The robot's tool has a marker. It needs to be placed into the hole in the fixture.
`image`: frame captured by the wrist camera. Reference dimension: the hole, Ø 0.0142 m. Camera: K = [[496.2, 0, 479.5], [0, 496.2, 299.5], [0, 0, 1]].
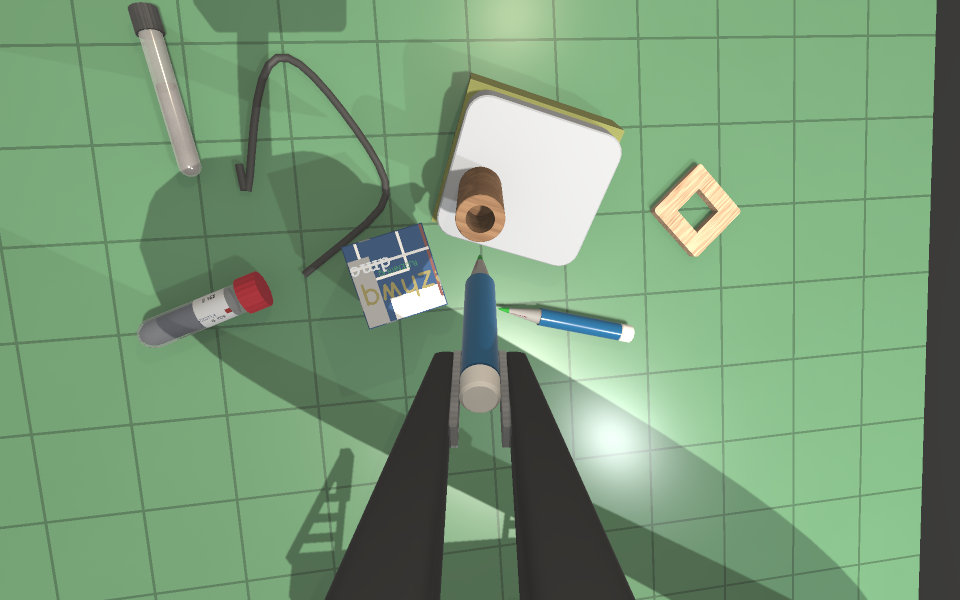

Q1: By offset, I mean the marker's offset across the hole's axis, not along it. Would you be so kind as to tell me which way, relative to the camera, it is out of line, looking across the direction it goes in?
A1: Away from the camera
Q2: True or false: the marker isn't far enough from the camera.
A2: False
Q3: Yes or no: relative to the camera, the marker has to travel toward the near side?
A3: Yes
